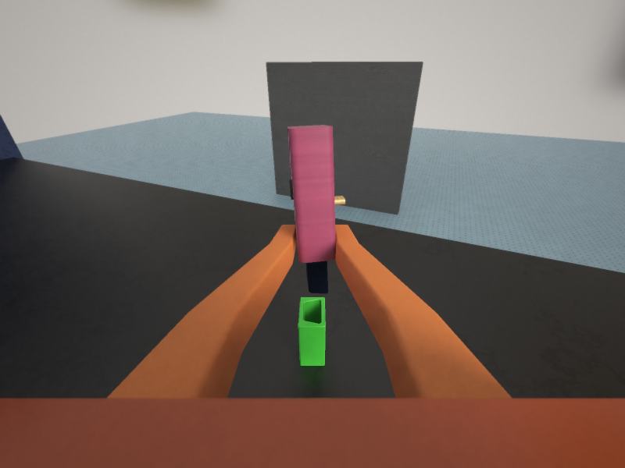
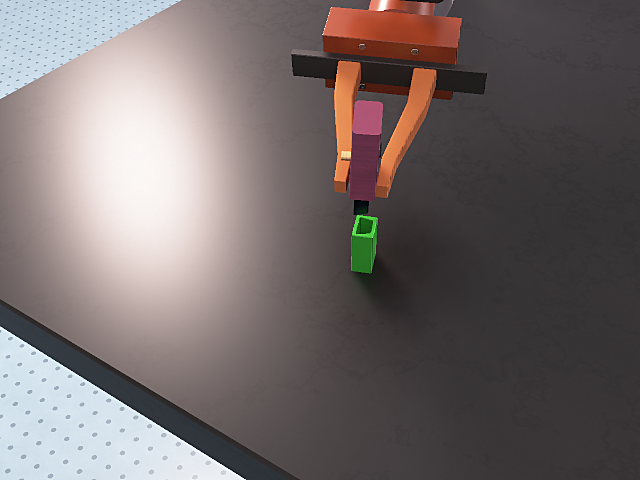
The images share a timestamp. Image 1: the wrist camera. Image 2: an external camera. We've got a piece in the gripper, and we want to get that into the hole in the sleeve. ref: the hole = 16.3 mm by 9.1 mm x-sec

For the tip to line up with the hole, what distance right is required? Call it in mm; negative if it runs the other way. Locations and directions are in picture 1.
-2.5

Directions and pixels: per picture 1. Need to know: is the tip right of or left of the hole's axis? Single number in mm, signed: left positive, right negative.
-2.5

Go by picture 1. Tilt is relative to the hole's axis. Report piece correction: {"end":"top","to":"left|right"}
{"end":"top","to":"right"}

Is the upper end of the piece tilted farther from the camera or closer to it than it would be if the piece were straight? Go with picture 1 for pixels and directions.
farther

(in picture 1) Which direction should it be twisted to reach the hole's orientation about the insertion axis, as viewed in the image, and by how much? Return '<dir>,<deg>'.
clockwise,7

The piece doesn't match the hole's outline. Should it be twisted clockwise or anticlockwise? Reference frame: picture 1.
clockwise
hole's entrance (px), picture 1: [312, 310]
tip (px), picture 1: [317, 285]
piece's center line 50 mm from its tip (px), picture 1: [311, 181]
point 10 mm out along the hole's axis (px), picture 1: [312, 295]
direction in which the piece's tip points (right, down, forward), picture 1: [0.05, 0.92, 0.38]
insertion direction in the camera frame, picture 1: [0.00, 0.86, 0.51]
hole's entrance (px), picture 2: [364, 226]
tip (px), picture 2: [361, 206]
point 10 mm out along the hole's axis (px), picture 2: [365, 213]
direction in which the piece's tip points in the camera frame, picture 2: [-0.01, 0.65, 0.76]
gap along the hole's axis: 15.9 mm
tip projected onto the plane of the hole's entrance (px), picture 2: [360, 226]
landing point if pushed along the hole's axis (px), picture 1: [317, 309]
